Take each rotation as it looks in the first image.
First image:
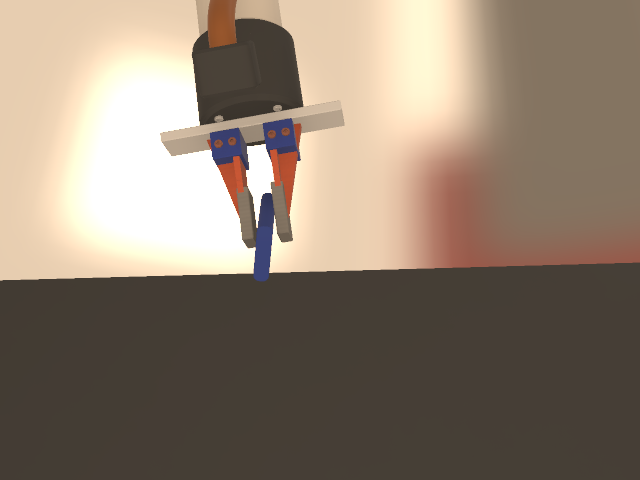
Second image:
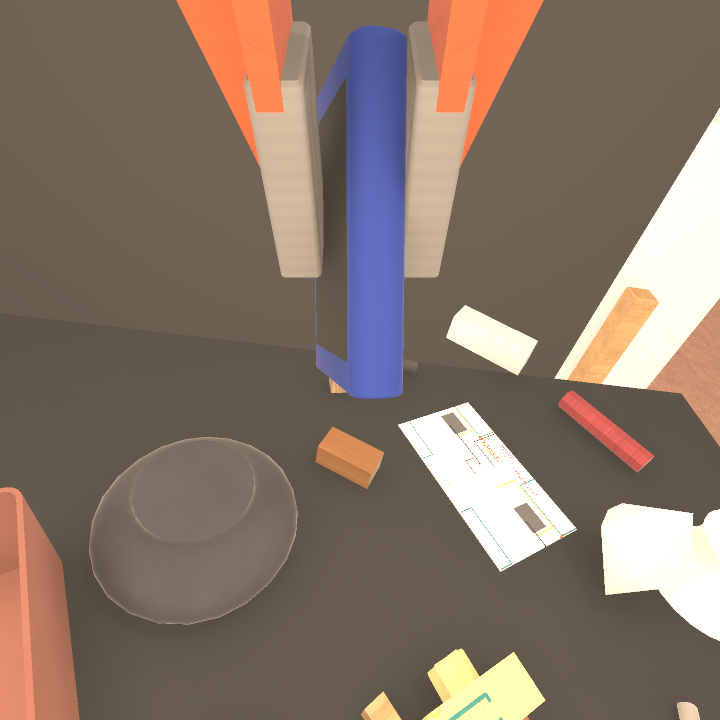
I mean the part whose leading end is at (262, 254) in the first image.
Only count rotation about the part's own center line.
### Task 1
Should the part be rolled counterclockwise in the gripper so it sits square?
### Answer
yes
